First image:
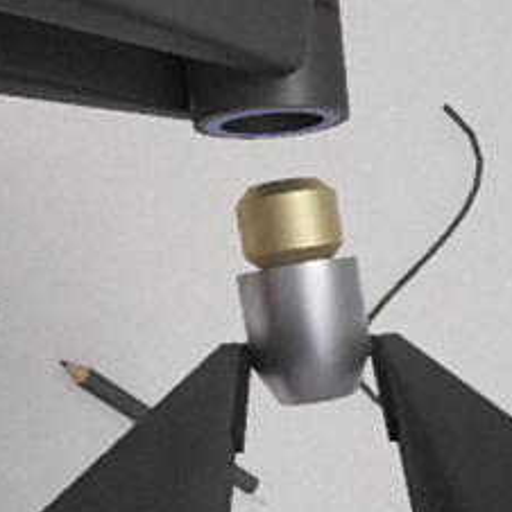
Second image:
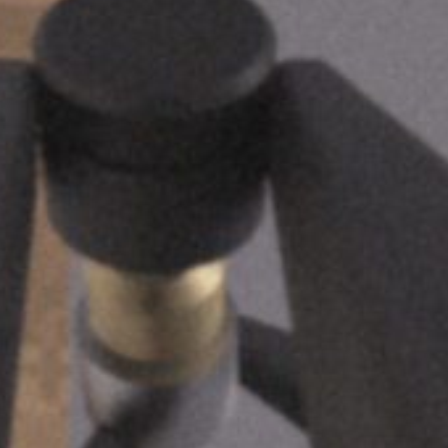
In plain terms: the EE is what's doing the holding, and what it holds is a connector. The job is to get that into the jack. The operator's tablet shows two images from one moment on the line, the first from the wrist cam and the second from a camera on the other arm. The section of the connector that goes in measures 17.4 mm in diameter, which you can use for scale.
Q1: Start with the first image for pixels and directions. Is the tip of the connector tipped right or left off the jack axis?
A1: left

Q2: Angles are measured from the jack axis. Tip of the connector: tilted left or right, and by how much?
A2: Left by 4°

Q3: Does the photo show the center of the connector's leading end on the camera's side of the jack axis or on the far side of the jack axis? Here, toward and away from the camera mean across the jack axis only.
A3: far side

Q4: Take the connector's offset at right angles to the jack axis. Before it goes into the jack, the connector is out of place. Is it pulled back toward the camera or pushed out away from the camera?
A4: Pushed out

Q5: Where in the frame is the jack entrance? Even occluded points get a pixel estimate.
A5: (272, 123)

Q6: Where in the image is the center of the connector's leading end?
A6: (283, 183)

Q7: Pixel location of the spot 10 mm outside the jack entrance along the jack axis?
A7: (278, 184)

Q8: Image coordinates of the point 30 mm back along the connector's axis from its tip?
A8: (311, 357)

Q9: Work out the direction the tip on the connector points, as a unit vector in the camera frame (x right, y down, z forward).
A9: [-0.16, -0.98, -0.10]

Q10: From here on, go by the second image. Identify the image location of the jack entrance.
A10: (155, 193)

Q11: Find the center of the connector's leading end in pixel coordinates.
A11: (152, 247)

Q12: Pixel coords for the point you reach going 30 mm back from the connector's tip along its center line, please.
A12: (159, 391)

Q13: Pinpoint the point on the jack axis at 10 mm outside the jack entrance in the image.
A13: (155, 253)

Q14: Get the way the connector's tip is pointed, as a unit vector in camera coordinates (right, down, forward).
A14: [-0.05, -0.72, -0.69]

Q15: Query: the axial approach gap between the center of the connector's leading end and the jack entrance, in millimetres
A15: 9.9 mm

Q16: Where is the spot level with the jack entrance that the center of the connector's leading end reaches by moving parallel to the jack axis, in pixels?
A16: (151, 187)

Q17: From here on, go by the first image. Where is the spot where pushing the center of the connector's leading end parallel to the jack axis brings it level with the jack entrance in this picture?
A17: (277, 124)
